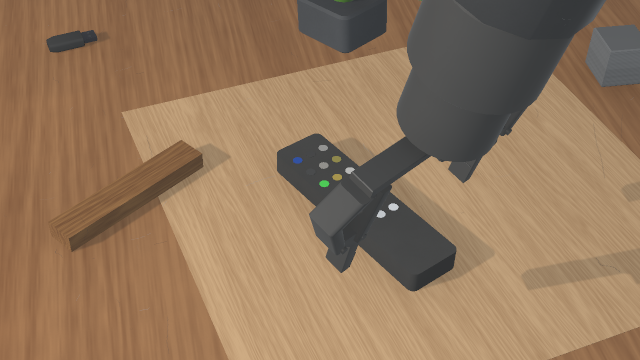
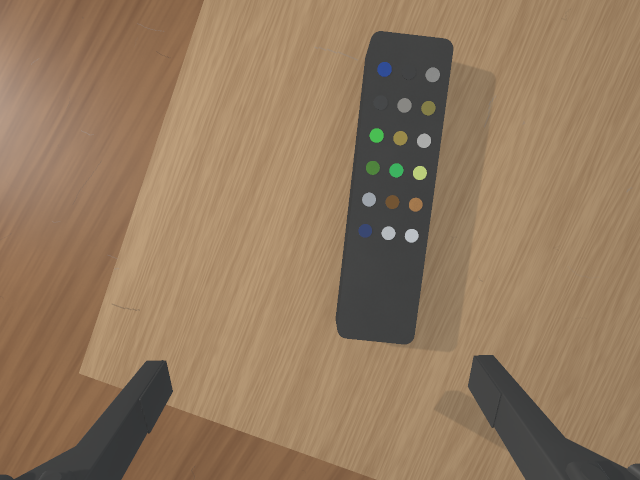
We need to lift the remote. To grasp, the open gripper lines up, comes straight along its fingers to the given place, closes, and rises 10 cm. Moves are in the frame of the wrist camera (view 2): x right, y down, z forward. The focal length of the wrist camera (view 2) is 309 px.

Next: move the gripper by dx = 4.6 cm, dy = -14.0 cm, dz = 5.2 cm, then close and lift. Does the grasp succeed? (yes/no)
yes

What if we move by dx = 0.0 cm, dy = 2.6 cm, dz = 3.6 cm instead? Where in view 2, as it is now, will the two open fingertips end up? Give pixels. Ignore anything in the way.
[207, 398] and [433, 394]

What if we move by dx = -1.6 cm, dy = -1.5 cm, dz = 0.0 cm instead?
[122, 332] and [423, 328]

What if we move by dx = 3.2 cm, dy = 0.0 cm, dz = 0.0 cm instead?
[262, 376] and [562, 371]

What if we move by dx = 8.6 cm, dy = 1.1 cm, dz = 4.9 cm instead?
[386, 354] and [592, 351]
